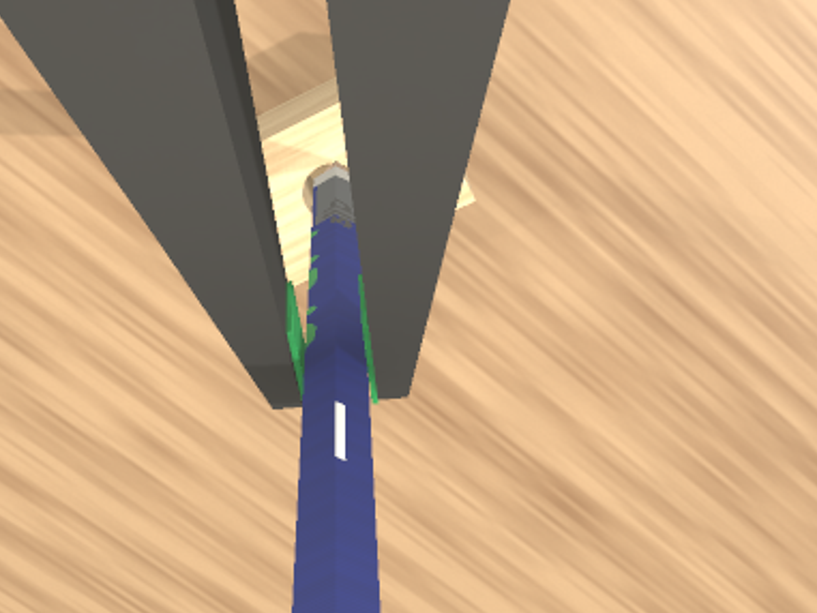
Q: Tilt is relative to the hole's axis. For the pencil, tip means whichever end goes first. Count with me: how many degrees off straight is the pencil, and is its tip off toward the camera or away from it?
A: 2.8 degrees, toward the camera.
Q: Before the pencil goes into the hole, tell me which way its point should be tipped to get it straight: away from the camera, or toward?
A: Away
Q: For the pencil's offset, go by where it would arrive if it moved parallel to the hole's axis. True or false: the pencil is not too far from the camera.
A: True
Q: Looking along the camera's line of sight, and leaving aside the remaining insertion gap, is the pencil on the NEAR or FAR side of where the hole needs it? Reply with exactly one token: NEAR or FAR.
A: NEAR
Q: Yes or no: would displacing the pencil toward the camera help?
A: No
